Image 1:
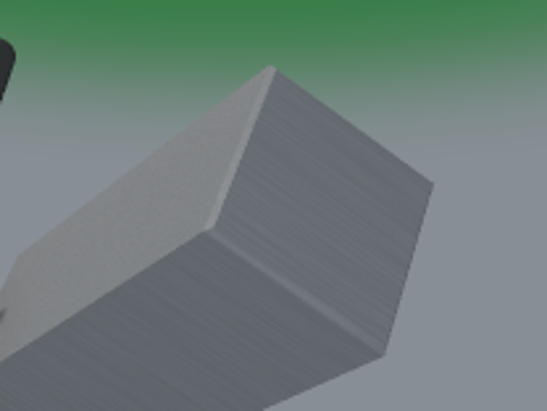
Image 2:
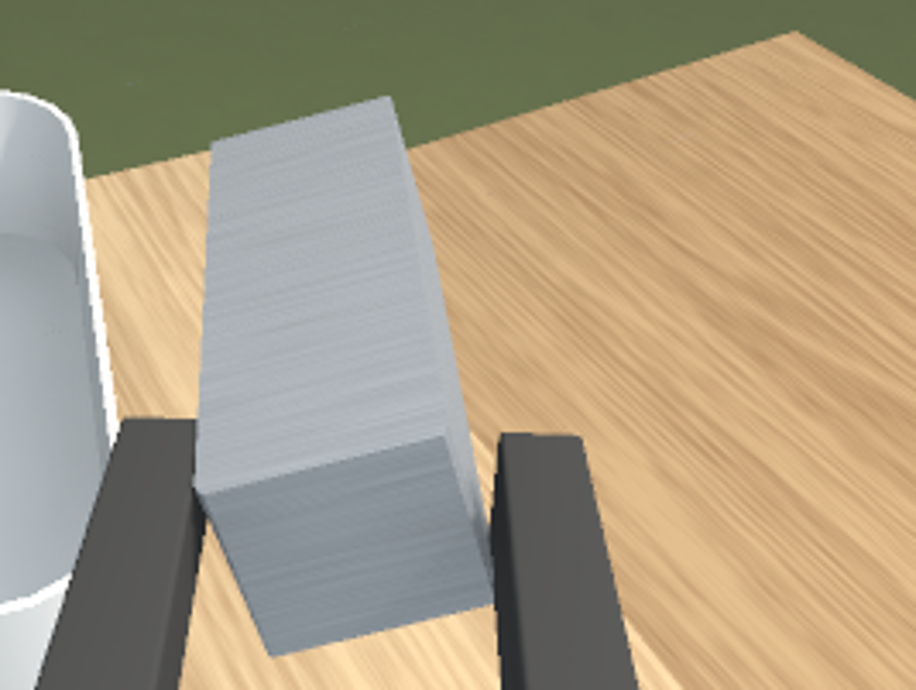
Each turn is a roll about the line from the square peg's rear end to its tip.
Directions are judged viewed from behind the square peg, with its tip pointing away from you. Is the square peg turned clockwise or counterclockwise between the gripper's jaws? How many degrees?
Counterclockwise, 17°

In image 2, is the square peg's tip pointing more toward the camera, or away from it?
Away

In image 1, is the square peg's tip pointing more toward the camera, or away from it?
Toward

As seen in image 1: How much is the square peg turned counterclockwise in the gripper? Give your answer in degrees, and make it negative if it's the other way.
-17

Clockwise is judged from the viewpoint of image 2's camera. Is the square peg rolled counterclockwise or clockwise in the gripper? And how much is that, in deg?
Counterclockwise, 17°
